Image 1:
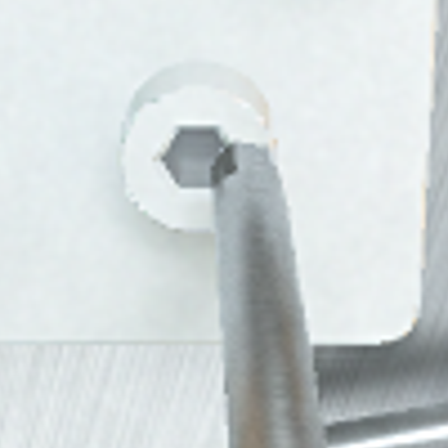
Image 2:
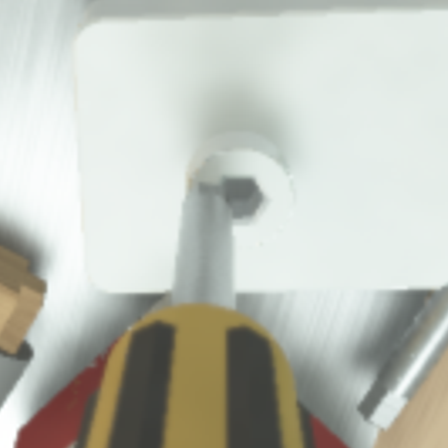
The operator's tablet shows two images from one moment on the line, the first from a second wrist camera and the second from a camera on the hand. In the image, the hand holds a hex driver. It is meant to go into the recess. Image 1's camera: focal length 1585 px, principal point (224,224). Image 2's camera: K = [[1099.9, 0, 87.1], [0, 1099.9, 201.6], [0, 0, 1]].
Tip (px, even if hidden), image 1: (245,169)
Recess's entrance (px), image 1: (197,162)
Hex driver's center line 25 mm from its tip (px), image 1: (255,258)
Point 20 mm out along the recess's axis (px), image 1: (195,220)
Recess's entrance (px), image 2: (240,199)
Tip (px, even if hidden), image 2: (207,203)
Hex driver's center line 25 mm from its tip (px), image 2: (205,241)
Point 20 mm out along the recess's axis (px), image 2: (245,235)
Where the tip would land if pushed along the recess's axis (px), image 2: (207,199)
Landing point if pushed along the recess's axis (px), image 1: (245,163)
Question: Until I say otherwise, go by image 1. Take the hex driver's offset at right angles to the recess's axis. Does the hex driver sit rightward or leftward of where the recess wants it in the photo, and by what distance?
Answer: Rightward, 7 mm
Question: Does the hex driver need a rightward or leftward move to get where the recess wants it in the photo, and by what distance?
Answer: Leftward, 7 mm
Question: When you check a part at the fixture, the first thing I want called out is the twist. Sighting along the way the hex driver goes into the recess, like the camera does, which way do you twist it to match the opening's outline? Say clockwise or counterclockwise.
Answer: counterclockwise
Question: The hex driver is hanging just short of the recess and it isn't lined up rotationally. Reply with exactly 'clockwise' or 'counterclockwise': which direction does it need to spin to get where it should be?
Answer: counterclockwise
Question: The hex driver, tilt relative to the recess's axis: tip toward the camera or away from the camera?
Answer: Toward
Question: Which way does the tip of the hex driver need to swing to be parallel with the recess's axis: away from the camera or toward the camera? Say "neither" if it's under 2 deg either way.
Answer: Away
